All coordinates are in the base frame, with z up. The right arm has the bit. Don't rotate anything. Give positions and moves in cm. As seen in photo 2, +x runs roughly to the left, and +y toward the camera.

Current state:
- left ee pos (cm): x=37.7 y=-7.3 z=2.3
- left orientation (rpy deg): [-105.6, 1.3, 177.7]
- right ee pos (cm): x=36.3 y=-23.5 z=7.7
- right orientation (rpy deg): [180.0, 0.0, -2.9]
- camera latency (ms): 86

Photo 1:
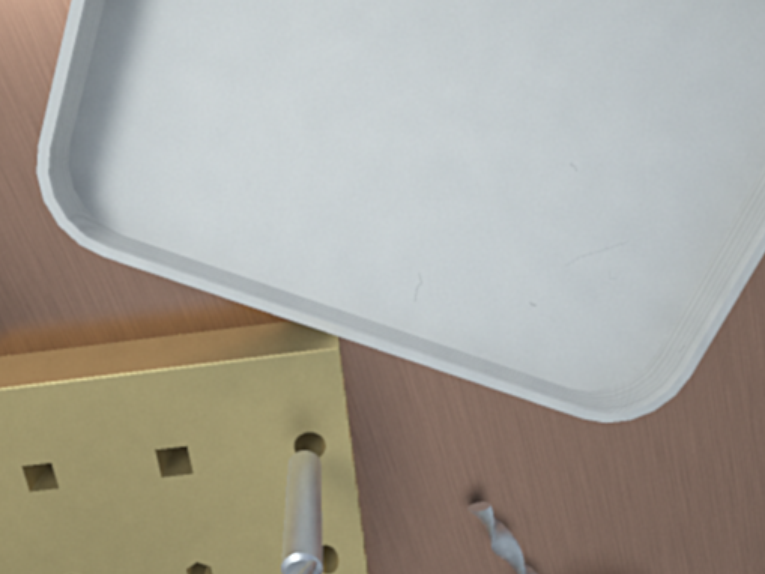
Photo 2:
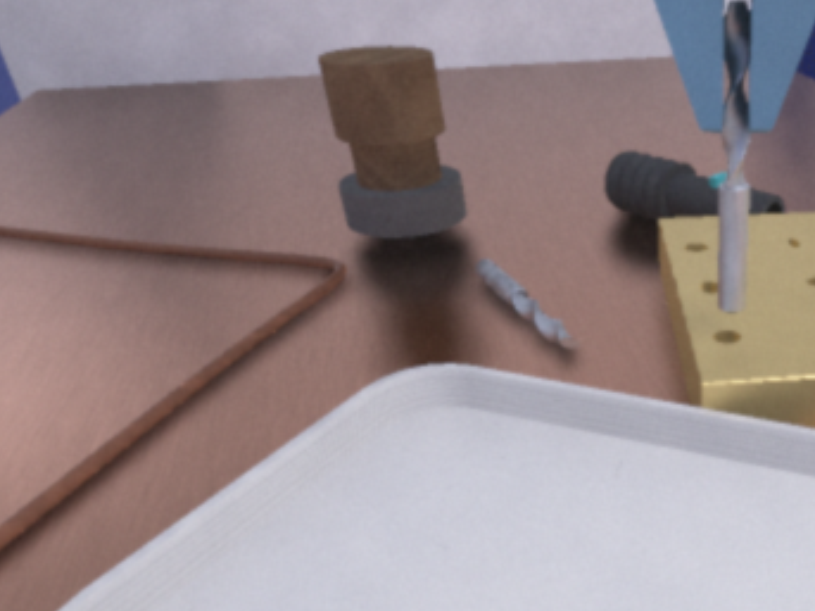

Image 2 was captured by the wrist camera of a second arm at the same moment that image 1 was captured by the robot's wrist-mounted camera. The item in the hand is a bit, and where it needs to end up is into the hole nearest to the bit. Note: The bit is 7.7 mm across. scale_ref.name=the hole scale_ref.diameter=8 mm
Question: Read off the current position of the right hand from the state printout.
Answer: x=36.3 y=-23.5 z=7.7
